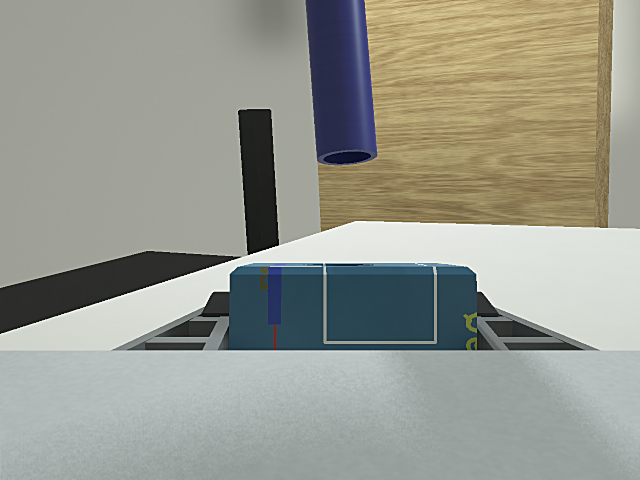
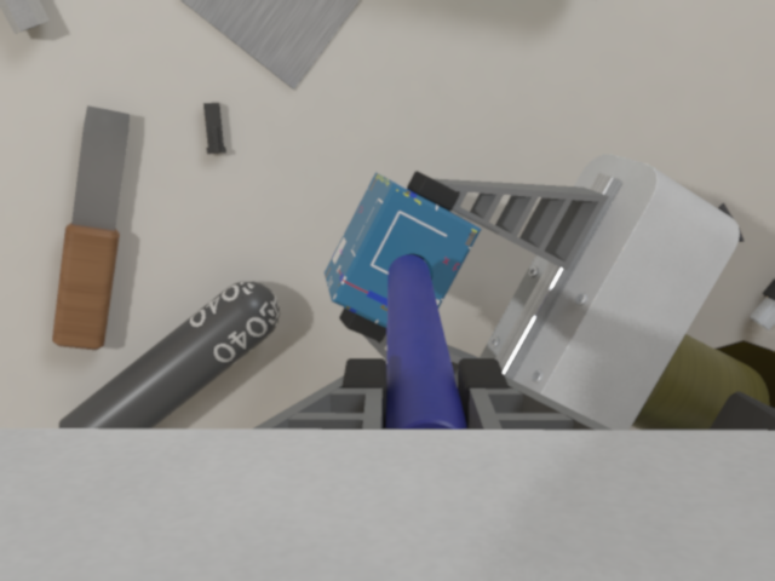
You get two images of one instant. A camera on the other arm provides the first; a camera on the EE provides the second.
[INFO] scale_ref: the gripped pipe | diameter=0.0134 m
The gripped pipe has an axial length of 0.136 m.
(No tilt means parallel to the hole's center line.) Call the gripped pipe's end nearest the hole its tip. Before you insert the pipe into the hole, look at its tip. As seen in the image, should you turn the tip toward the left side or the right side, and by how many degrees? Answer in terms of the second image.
The left side, 8 degrees
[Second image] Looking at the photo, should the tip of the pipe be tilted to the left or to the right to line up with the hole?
To the left.
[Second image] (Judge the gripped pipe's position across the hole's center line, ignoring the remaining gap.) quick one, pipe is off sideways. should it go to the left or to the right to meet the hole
to the right
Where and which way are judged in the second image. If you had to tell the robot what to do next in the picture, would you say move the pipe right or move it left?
I'd say move it right.
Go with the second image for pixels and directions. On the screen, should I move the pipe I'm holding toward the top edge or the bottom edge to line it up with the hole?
bottom
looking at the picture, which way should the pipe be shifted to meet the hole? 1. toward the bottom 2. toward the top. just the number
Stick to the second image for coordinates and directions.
1
